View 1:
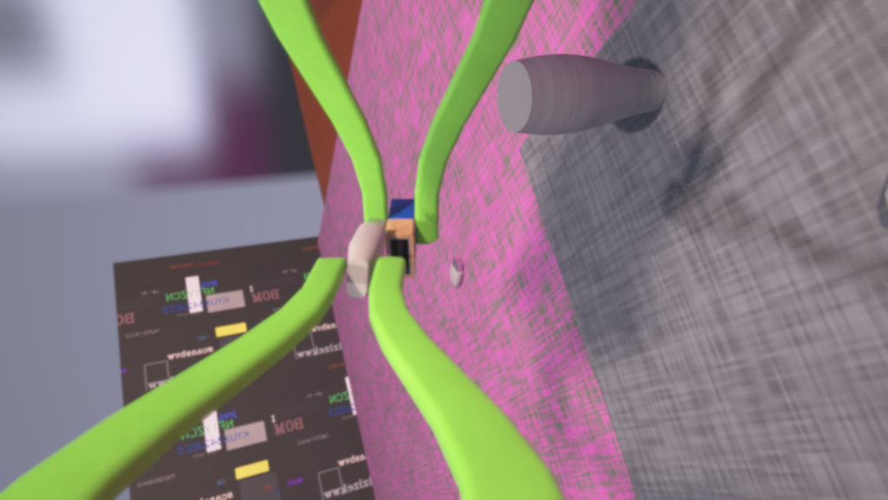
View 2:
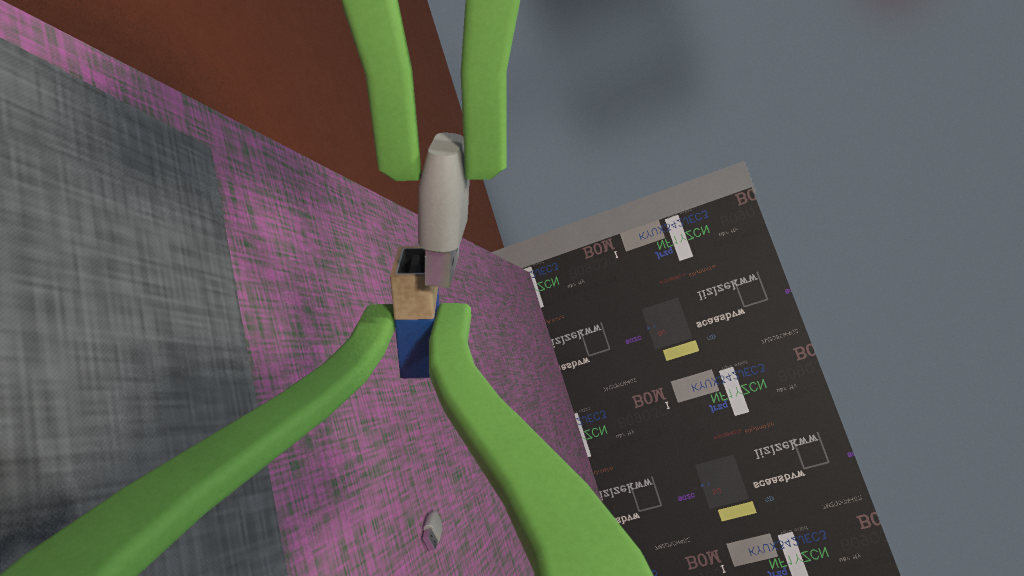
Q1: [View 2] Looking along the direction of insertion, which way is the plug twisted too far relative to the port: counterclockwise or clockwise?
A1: clockwise
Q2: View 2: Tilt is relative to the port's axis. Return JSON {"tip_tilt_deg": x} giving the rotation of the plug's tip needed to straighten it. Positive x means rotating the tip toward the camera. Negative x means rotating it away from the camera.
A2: {"tip_tilt_deg": 7}
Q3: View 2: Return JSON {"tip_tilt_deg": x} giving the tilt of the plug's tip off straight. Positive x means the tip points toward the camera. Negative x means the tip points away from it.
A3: {"tip_tilt_deg": -7}
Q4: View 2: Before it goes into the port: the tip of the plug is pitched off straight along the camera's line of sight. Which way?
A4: Away from the lens
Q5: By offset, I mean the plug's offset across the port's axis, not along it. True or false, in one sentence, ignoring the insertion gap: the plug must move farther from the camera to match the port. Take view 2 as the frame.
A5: True, it must move farther from the camera.
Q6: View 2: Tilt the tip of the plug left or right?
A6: Right
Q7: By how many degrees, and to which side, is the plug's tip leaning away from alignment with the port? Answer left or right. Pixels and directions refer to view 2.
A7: 4 degrees, left
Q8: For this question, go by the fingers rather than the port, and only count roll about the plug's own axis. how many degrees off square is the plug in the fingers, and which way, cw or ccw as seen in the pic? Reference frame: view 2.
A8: 7° cw
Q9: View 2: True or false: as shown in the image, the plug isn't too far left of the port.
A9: True
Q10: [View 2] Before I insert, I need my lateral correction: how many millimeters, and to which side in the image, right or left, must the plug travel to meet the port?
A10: 5.4 mm, left
